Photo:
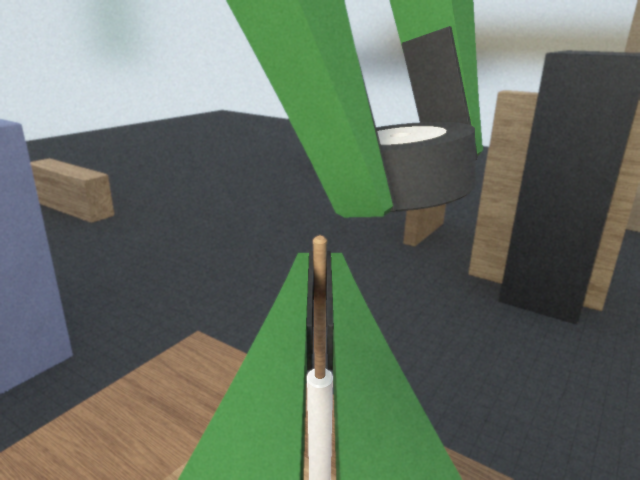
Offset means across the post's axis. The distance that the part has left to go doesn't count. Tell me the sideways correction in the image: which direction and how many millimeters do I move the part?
Left, 23.4 mm

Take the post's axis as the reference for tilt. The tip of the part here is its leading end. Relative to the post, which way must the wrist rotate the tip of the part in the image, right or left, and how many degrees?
Left, 8 degrees

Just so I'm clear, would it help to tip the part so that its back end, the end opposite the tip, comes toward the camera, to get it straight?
Yes

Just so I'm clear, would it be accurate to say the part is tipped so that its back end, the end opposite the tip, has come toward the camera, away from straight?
No
